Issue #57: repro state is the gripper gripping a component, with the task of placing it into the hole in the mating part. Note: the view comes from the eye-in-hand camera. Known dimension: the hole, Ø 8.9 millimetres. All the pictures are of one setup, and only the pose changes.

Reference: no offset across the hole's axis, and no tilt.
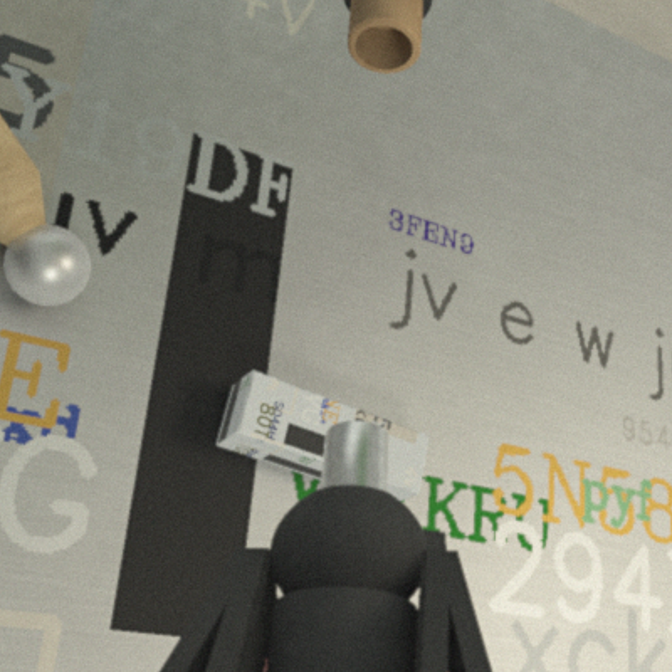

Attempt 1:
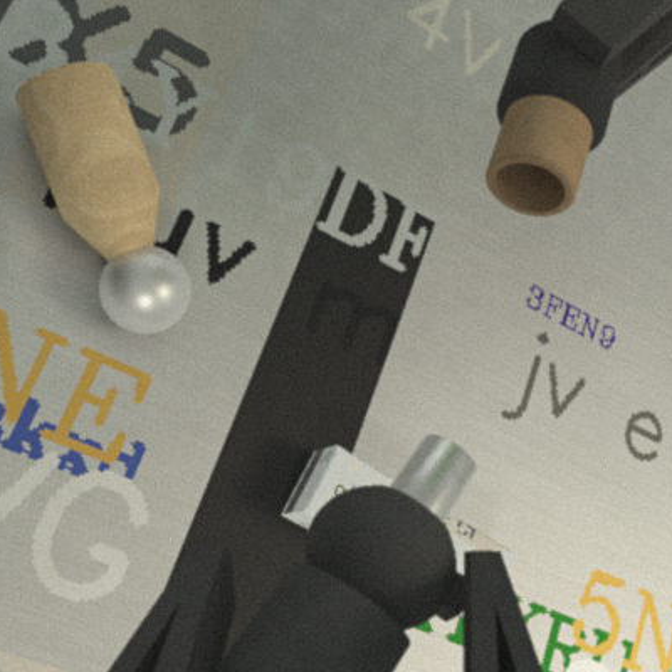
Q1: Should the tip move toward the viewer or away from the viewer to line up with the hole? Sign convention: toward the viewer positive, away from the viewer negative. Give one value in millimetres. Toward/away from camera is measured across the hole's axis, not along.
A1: 16.0

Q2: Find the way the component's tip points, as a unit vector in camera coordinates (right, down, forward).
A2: [0.51, -0.73, 0.45]

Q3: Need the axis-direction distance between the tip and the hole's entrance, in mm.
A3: 29.7 mm
